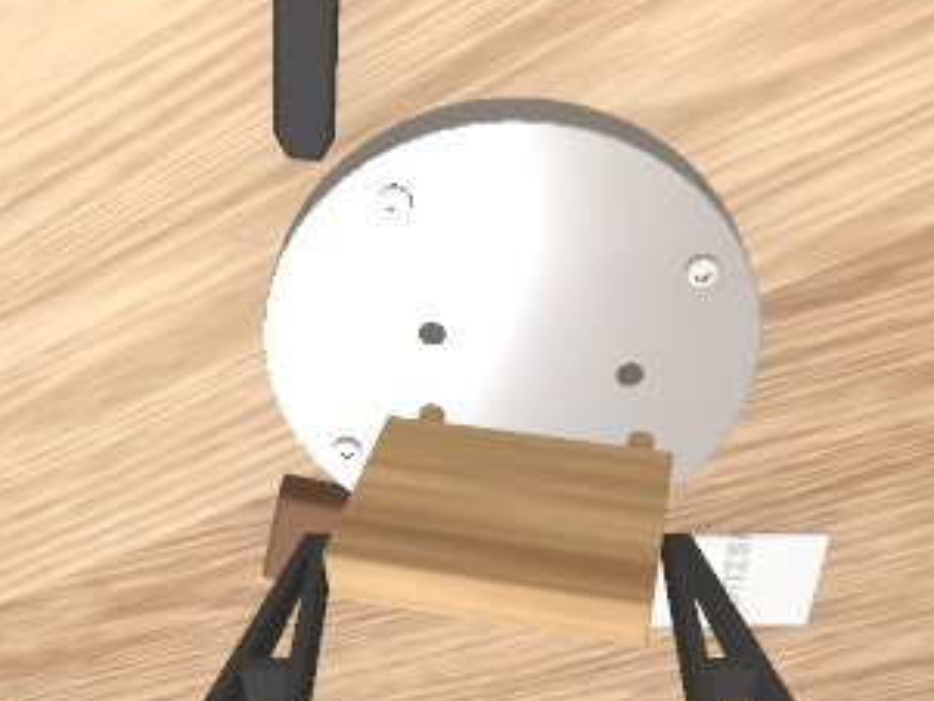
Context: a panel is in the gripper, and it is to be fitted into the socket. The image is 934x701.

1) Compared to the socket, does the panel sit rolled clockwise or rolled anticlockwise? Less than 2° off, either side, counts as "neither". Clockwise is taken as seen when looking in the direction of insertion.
anticlockwise
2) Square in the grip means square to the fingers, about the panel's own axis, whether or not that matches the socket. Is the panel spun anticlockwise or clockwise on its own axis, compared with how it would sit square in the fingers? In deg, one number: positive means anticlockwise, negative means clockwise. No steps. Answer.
0
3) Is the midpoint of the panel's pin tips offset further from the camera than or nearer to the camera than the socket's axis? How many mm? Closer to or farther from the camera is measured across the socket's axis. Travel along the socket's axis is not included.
further, 6.1 mm
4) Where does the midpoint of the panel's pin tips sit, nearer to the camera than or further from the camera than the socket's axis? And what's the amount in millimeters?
further, 6.1 mm
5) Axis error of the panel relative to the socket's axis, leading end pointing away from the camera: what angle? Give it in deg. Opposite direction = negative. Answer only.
1
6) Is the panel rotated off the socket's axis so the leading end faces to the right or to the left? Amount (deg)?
right, 12°
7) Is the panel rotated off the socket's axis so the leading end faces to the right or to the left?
right
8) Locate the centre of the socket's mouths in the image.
(532, 354)
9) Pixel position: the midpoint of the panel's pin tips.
(536, 425)
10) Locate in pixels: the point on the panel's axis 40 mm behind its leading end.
(489, 581)
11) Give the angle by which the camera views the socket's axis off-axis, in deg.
34°
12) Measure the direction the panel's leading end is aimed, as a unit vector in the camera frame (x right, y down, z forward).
[0.21, -0.67, 0.72]
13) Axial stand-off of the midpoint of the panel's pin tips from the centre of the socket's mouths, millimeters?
13.7 mm
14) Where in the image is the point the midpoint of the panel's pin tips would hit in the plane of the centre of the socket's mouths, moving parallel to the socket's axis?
(533, 381)
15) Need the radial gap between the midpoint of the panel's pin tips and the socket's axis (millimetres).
6.1 mm
